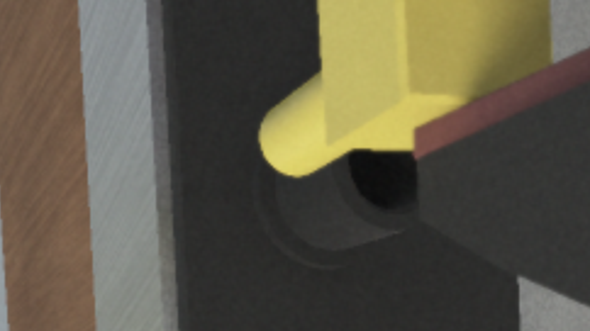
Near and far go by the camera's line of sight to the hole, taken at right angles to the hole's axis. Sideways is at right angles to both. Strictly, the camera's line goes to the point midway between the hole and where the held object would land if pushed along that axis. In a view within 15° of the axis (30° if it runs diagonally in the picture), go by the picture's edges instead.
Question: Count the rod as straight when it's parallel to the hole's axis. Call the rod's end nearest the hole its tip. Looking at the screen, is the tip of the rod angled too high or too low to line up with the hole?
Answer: Too low
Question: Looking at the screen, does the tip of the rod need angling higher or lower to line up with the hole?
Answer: Higher
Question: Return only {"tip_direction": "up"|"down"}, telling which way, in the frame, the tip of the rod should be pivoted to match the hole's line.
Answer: {"tip_direction": "up"}
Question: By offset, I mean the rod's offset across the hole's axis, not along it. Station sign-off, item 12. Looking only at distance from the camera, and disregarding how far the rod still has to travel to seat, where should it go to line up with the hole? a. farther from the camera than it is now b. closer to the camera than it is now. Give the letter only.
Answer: a
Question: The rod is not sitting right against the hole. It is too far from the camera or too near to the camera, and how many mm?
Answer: Too near to the camera, by 12.1 mm.
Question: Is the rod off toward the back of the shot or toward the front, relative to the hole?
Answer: Toward the front
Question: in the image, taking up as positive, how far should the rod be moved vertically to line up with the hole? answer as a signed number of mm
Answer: -6.6 mm
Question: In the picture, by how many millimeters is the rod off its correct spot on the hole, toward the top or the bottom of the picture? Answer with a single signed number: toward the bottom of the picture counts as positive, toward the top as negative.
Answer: -6.6 mm
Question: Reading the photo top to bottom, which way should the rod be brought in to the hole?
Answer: Toward the bottom
